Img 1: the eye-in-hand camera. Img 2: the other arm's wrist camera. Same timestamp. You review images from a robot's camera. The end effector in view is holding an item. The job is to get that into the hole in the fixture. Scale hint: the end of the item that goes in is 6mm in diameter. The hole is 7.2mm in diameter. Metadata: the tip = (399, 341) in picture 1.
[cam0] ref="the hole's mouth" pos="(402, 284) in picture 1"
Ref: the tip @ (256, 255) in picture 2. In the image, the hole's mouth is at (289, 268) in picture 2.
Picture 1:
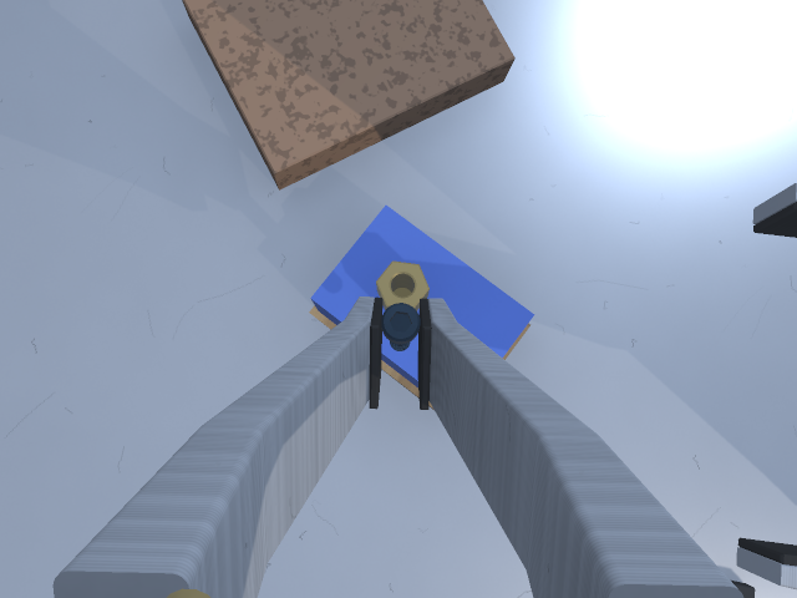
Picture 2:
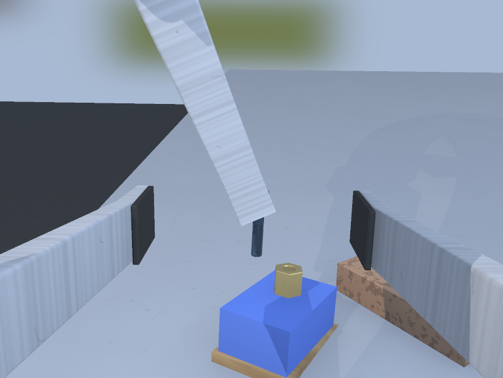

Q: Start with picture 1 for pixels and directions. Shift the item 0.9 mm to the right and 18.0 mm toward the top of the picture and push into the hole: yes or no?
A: Yes. It's already straight, so go ahead.
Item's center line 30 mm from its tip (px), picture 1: (400, 325)
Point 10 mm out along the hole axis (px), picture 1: (403, 277)
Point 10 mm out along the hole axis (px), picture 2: (290, 250)
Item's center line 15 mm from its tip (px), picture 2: (257, 228)
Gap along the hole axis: 7.1 mm
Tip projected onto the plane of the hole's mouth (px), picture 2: (255, 267)
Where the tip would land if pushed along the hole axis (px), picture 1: (399, 344)
